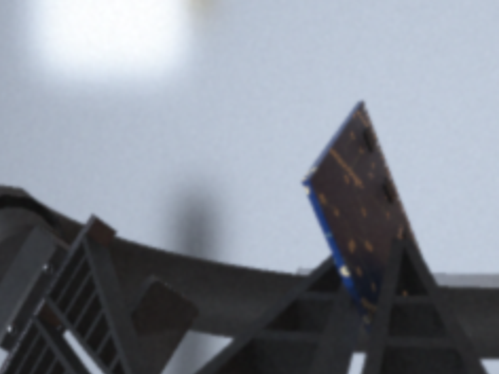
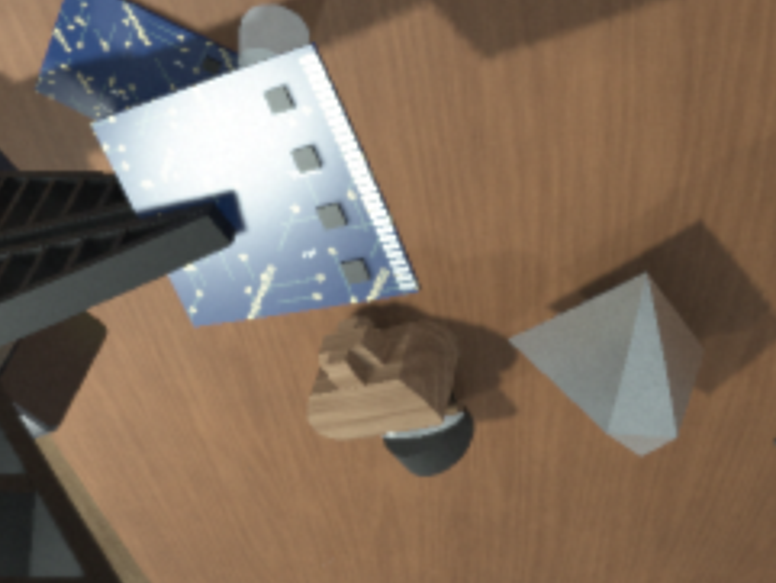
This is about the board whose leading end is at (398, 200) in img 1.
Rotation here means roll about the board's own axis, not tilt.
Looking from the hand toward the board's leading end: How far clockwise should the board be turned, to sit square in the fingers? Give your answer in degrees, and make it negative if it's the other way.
19.4

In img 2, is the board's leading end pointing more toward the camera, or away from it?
Toward

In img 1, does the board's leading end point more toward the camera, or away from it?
Away

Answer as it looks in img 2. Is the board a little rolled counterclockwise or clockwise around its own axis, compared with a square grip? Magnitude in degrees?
Clockwise, 19.4 deg

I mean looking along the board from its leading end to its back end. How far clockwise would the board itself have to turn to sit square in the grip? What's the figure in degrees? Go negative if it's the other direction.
-19.4
